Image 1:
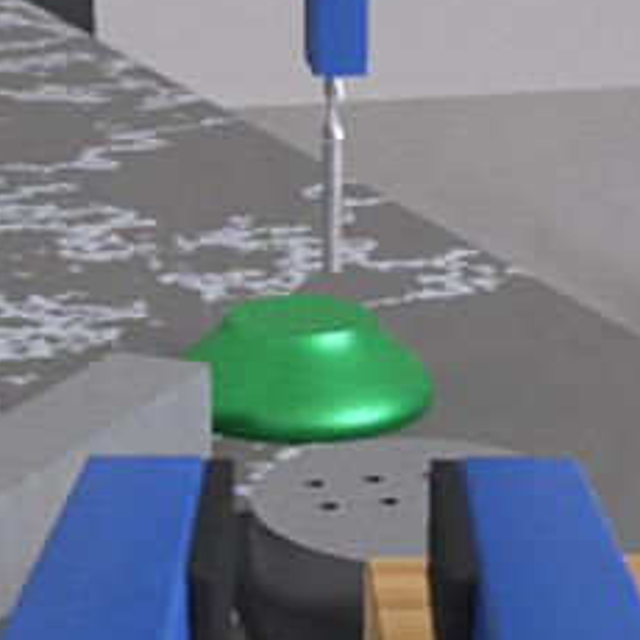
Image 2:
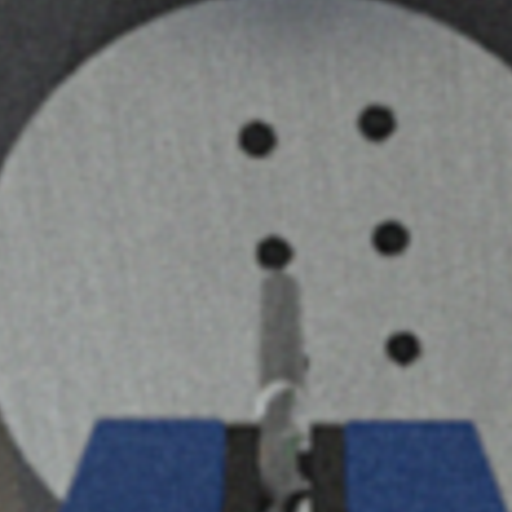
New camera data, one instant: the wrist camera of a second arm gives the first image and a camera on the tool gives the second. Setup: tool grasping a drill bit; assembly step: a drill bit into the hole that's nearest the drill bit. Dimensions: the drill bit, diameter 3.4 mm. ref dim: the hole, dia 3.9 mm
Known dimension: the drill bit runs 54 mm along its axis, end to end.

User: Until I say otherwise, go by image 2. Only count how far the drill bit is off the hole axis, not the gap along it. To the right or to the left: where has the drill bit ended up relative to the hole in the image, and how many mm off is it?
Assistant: To the right, 3 mm

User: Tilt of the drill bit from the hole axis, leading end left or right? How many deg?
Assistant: 1° left

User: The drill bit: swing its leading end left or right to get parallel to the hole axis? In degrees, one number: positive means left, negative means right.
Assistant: -1
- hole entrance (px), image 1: [327, 505]
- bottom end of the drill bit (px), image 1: [331, 272]
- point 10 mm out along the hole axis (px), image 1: [328, 456]
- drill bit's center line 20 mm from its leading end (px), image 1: [332, 162]
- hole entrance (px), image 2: [257, 139]
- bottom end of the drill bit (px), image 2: [280, 291]
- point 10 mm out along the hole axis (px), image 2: [255, 166]
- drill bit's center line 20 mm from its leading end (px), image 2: [281, 385]
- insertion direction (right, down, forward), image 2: [0.01, -0.42, 0.91]
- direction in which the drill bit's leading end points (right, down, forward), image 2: [-0.01, -0.42, 0.91]
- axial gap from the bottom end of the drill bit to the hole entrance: 45 mm
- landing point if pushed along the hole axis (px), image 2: [285, 145]
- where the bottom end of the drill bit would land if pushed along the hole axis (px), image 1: [329, 500]
